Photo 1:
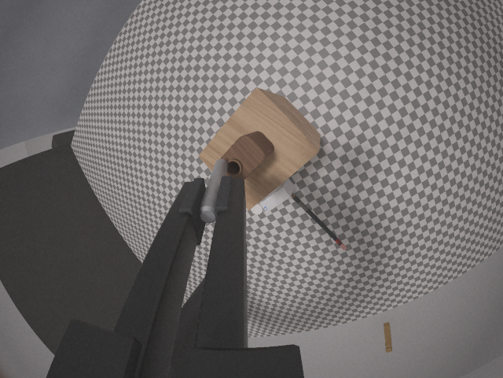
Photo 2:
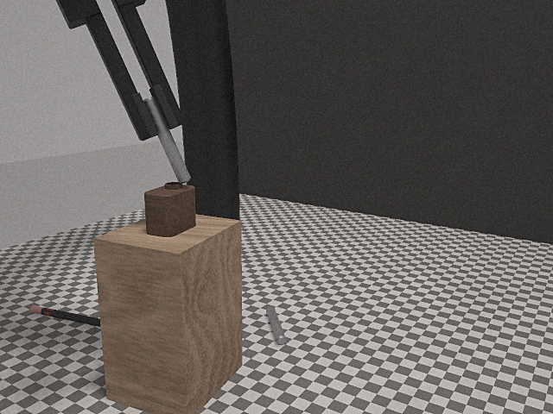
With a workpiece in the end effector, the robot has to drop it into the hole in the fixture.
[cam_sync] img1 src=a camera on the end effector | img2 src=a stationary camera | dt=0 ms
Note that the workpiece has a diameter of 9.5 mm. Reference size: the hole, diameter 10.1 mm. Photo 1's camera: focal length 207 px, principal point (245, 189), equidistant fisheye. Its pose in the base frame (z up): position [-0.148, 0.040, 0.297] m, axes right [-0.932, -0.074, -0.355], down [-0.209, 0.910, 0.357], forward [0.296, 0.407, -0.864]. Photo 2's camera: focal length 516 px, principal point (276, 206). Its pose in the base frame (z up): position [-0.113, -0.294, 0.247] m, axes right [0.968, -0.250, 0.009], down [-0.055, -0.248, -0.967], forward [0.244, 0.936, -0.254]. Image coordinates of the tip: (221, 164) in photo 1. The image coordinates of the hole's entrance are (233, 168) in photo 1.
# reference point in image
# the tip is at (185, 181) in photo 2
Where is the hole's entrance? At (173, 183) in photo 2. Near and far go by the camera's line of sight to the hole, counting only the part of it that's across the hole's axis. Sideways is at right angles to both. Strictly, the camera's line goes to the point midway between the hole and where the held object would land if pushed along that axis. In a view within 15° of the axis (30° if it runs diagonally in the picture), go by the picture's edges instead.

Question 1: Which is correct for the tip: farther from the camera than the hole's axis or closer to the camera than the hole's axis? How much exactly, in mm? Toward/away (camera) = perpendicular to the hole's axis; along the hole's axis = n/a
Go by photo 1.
5.9 mm farther
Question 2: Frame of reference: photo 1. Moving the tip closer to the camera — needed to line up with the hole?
Yes
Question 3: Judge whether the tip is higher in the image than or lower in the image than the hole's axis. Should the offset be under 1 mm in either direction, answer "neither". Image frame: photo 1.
Higher
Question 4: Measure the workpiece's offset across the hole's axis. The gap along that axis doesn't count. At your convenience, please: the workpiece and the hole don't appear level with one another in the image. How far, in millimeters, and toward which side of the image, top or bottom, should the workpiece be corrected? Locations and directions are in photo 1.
Toward the bottom, 6.7 mm
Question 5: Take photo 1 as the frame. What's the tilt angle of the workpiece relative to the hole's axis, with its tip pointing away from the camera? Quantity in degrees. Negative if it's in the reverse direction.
15
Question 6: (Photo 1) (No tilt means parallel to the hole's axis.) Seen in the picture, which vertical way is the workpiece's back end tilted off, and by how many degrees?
Down, 16°
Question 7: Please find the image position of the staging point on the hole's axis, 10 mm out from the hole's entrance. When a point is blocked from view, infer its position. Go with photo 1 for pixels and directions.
(227, 172)
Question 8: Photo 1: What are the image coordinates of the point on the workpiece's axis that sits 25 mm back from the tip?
(217, 178)
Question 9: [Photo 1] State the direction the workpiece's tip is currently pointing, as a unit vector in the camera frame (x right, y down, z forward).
[0.00, -0.47, 0.88]
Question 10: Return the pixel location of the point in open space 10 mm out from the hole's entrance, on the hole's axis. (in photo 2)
(172, 170)
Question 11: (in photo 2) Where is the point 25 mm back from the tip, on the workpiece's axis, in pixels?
(171, 150)
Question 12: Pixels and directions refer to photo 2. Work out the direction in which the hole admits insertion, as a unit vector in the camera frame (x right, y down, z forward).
[-0.01, 0.97, 0.25]
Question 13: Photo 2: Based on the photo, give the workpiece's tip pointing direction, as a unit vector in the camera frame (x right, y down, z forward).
[0.36, 0.89, 0.27]
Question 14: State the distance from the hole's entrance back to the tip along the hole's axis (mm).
1.4
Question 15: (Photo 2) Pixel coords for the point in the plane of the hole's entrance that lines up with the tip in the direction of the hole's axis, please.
(185, 183)
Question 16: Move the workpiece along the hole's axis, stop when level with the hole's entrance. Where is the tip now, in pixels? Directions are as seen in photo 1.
(222, 163)
